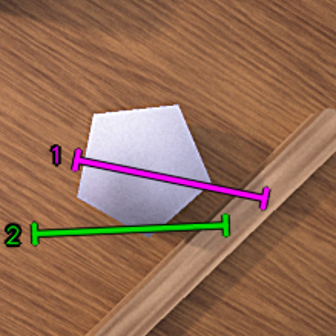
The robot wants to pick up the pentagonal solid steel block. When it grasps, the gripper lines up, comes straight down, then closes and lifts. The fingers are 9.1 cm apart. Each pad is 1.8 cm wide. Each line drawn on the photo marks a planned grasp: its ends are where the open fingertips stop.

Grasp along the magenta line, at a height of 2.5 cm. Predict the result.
It's held firmly, and lifts cleanly.
